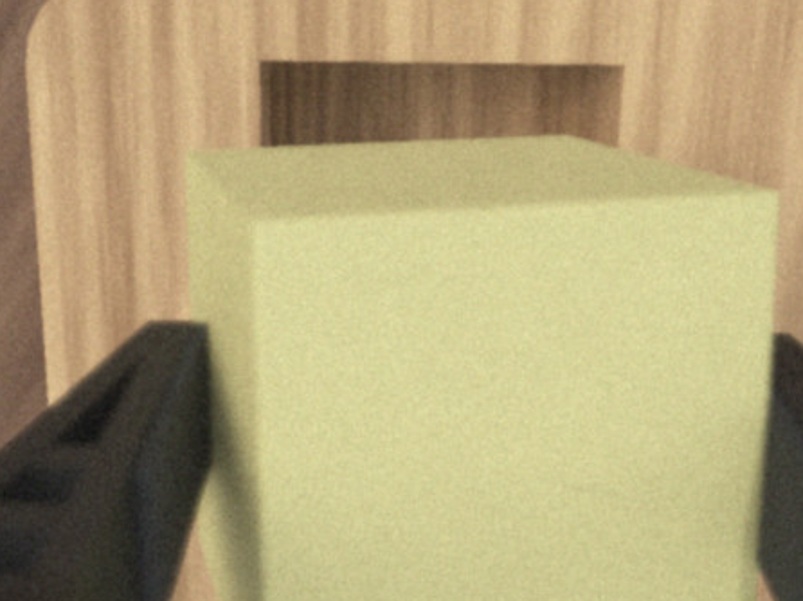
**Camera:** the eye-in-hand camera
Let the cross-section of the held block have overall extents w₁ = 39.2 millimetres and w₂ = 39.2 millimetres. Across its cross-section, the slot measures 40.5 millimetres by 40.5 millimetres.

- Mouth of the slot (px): (436, 236)
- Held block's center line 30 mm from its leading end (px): (486, 432)
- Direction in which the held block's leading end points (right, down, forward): [-0.26, -0.18, 0.95]
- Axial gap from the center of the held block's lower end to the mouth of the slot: 18.5 mm
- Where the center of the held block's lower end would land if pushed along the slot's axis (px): (378, 272)
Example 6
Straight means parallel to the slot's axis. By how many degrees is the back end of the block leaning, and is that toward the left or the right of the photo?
15°, toward the right.
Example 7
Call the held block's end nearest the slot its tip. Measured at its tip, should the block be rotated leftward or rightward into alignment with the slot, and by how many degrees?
Rightward, 15°
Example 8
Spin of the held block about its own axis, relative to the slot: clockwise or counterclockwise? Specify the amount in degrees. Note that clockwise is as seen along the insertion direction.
0°
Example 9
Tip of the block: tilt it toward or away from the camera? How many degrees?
Toward, 4°
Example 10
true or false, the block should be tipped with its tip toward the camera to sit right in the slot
true
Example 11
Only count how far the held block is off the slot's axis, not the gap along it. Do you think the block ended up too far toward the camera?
No
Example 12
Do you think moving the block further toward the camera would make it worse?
No
